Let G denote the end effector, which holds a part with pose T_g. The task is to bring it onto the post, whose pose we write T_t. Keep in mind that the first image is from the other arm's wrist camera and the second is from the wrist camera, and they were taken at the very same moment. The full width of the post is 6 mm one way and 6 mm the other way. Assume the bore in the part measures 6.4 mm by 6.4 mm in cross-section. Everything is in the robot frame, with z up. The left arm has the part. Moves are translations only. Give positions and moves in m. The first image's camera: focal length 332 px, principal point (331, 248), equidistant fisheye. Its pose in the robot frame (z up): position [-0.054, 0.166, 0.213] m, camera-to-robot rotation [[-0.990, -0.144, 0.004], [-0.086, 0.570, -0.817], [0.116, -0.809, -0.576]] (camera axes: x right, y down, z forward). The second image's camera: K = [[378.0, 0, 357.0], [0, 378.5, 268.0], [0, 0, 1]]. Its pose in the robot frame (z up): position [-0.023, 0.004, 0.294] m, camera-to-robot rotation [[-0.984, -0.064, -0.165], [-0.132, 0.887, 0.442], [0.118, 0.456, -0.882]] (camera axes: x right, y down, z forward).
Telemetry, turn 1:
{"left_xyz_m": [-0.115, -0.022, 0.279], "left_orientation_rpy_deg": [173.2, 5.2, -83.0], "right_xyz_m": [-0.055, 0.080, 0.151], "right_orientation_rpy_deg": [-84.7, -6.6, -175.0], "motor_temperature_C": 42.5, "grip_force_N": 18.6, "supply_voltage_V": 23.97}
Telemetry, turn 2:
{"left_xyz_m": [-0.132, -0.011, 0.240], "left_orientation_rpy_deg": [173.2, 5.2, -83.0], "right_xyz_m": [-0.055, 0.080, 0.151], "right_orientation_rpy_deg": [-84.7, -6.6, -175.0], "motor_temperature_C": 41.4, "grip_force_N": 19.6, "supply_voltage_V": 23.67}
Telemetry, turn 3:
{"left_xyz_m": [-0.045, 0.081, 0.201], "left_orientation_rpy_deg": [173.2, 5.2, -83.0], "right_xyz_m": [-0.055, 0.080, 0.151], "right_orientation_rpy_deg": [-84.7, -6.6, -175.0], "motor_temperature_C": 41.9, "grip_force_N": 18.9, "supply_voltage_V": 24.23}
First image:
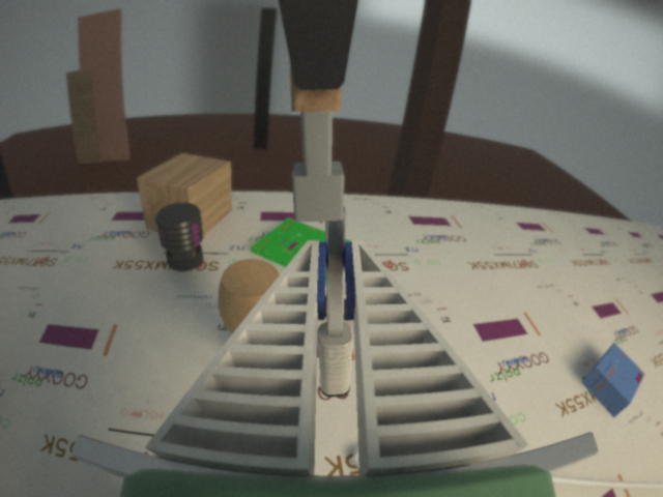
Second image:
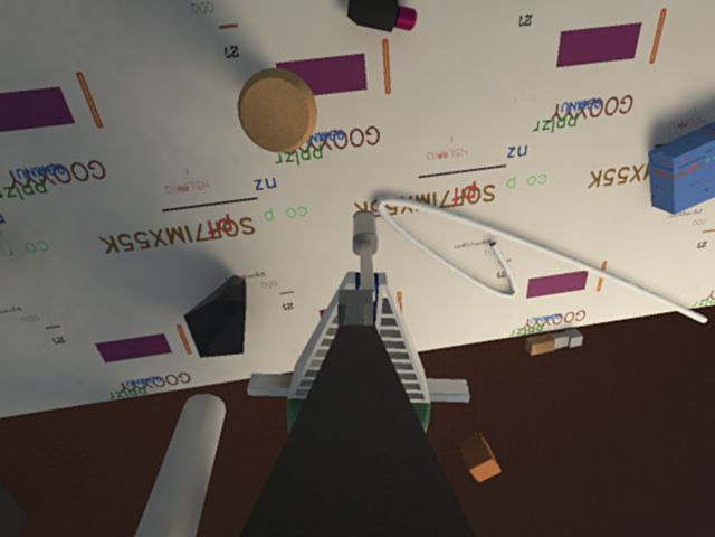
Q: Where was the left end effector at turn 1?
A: [-0.115, -0.022, 0.279]
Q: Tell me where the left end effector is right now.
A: [-0.045, 0.081, 0.201]
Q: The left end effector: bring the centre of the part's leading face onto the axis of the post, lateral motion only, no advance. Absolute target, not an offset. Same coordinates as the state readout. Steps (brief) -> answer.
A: Now at [-0.045, 0.081, 0.201]
Move by [-0.004, -0.004, 0.000]
x: -0.045 - 0.004 = -0.049
y: 0.081 - 0.004 = 0.077
z: 0.201 + 0.000 = 0.201
Final answer: [-0.049, 0.077, 0.201]
